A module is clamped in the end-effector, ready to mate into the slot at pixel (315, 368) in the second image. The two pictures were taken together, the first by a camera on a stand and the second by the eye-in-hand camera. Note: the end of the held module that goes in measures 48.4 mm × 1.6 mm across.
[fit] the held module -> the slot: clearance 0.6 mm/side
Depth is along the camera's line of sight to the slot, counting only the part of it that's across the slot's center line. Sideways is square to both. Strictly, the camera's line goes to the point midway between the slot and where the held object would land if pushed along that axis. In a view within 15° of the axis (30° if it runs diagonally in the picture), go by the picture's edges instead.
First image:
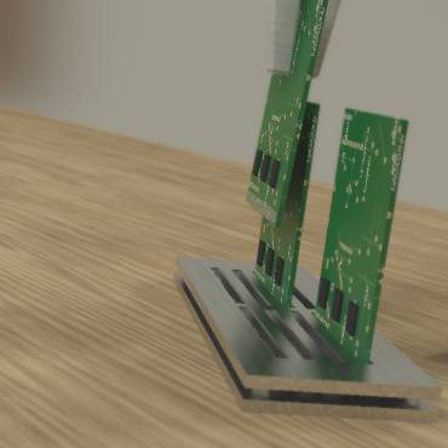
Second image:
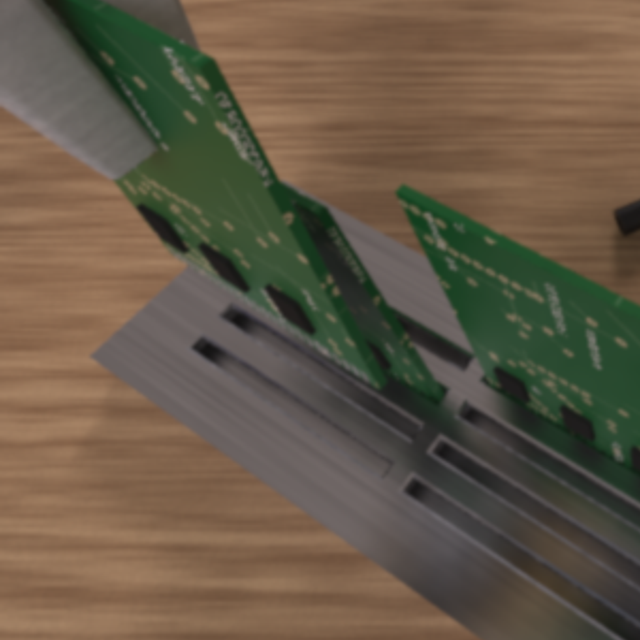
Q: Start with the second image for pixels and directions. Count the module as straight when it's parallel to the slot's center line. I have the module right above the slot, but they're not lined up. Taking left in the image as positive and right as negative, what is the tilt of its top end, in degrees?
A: -4°
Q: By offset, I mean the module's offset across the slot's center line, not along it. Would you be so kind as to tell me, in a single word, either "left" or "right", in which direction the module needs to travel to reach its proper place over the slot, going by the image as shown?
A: left
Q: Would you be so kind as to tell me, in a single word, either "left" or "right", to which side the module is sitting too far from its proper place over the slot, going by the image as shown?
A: right
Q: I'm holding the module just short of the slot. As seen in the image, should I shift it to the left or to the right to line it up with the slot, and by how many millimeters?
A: To the left, 1 mm
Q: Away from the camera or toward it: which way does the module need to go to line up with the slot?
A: away
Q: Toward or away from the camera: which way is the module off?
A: Toward the camera
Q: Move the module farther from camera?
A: Yes
